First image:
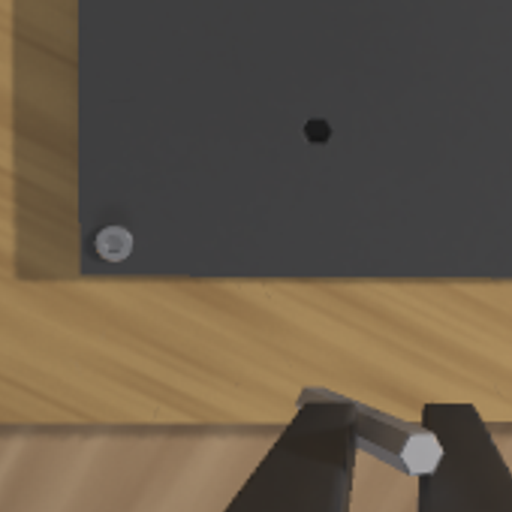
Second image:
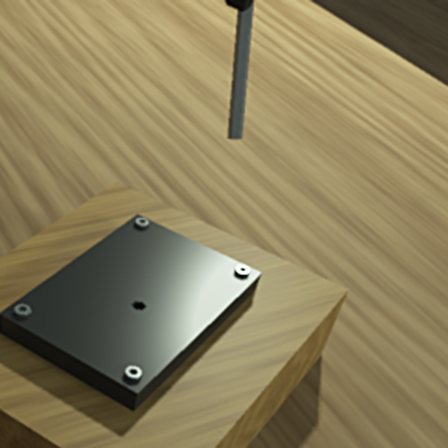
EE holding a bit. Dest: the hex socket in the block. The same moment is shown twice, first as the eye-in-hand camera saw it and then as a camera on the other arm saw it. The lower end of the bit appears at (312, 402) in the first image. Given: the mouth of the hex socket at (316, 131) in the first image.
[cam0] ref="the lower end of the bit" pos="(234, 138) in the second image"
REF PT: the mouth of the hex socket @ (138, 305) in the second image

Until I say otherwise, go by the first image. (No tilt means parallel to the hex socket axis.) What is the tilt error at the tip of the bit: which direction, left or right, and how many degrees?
Left, 11°
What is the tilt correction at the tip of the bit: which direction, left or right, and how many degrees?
Right, 11°
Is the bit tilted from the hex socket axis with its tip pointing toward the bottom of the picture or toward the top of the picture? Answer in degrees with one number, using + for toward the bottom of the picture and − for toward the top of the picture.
15
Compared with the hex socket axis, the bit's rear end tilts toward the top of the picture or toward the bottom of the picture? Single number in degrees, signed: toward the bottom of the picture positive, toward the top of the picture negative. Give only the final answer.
-15
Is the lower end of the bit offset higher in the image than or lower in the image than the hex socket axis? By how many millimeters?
18.4 mm lower
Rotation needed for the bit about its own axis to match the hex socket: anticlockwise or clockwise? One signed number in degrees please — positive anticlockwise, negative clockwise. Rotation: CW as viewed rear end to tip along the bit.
-1
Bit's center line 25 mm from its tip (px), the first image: (354, 422)
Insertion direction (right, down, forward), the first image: [-0.08, -0.13, 0.99]
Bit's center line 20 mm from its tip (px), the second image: (241, 62)
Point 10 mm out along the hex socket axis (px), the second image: (143, 282)
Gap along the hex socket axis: 69.5 mm
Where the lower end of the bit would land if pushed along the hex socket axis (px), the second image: (186, 327)
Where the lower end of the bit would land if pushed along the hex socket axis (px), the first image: (321, 246)
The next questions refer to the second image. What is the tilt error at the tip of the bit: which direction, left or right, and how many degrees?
Right, 9°
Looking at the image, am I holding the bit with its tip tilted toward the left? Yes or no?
No
